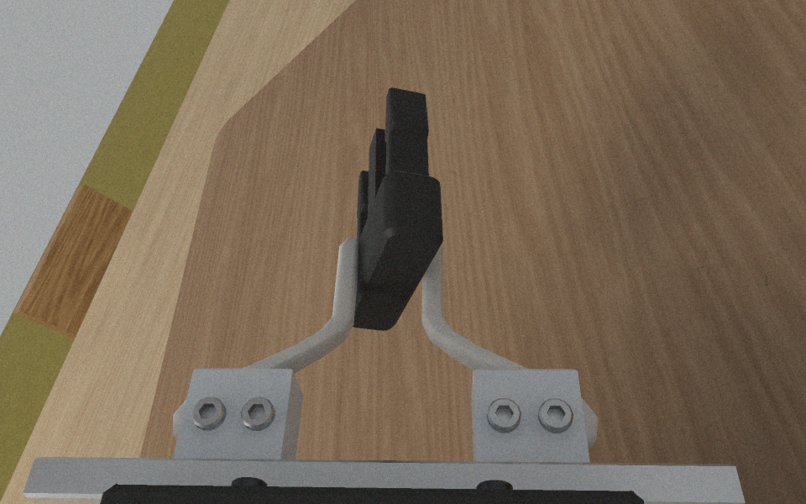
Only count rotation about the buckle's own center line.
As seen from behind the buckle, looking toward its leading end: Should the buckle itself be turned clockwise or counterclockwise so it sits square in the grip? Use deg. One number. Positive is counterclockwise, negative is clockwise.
18.4

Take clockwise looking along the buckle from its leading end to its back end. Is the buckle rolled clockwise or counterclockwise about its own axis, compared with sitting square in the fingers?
Counterclockwise

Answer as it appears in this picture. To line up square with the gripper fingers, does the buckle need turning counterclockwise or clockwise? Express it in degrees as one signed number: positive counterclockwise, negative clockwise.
18.4

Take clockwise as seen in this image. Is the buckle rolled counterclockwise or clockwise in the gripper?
Clockwise

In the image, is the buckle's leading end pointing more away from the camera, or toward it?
Away
